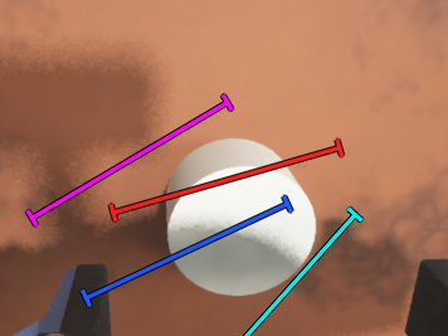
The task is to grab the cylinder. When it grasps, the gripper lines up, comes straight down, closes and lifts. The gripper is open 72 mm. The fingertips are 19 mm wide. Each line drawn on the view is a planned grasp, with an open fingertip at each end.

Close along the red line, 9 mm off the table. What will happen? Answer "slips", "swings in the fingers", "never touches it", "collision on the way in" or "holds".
holds
